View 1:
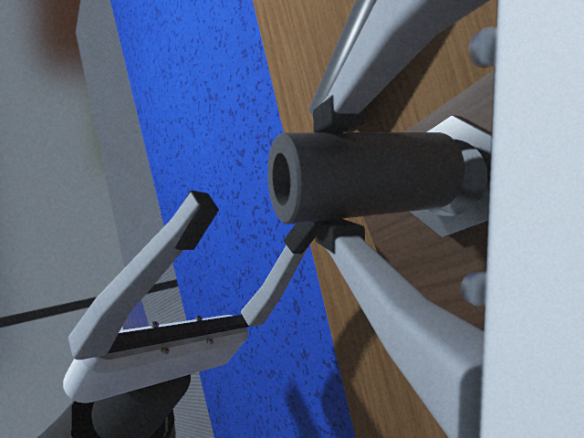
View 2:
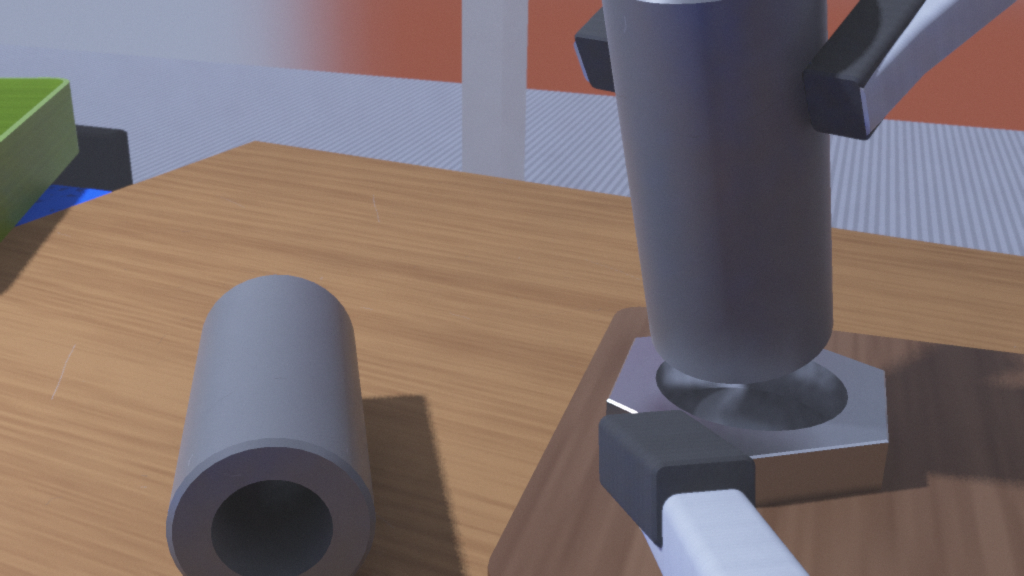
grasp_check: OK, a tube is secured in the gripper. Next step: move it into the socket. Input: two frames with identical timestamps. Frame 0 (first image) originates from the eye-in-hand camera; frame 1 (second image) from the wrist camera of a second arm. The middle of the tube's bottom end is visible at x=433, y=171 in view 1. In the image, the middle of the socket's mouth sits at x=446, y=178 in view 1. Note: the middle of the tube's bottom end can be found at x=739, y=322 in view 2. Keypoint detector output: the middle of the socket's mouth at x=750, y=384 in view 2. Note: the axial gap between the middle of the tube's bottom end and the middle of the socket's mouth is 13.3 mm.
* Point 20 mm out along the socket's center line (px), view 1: x=427, y=179
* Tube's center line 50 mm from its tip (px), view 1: x=347, y=175
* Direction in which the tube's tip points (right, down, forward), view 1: [0.93, -0.09, 0.36]
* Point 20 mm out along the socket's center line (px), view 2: x=759, y=298
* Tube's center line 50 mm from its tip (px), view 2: x=722, y=115
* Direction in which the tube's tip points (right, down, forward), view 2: [0.18, 0.79, 0.59]
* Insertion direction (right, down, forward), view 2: [-0.02, 0.93, 0.37]
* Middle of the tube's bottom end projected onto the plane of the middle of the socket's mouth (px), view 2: x=734, y=378
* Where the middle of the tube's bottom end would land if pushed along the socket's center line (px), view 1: x=446, y=170

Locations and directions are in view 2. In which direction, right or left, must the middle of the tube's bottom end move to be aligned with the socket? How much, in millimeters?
Right, 4 mm

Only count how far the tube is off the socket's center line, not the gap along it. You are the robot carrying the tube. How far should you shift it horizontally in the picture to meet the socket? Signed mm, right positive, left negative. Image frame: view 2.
+4 mm

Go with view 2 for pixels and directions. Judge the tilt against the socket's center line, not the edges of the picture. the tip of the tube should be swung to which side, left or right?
left

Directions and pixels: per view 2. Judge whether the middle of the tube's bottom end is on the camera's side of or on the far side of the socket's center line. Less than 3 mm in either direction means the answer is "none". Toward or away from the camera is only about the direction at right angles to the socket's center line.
none

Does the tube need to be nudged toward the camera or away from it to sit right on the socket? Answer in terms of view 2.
Toward it

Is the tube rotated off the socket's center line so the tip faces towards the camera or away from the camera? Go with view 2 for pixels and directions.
Away

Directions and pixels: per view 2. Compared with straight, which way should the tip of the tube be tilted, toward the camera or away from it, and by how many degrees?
Toward the camera, 17°
